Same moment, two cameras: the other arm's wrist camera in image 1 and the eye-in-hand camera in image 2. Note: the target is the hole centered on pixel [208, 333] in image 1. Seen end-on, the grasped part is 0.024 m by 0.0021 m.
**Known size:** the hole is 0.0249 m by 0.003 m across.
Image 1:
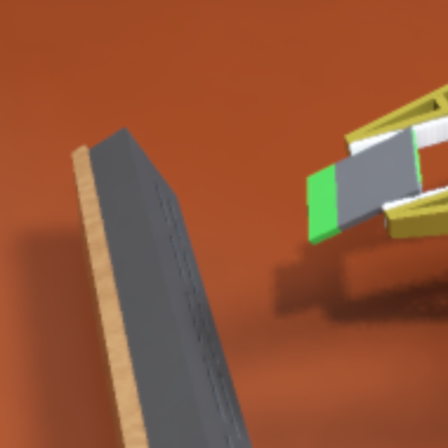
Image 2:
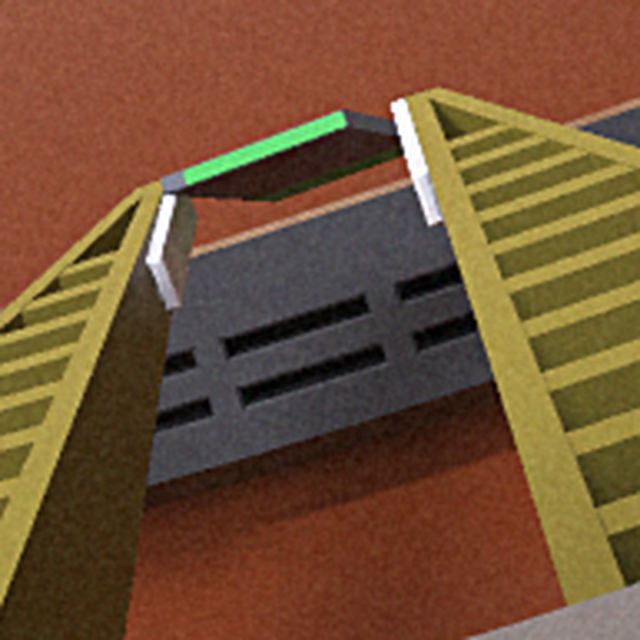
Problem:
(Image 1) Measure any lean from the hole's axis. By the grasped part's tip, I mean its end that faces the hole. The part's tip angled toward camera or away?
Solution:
away
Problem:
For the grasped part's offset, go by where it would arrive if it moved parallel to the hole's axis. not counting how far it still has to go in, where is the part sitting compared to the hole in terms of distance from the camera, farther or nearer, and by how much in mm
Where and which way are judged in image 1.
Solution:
nearer, 27.3 mm
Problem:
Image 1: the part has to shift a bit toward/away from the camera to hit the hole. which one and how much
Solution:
away, 27.3 mm
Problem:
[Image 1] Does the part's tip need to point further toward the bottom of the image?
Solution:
Yes
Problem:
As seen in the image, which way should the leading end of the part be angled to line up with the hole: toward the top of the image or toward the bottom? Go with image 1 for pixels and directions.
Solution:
bottom
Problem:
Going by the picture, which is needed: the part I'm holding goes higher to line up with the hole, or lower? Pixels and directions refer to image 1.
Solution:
lower
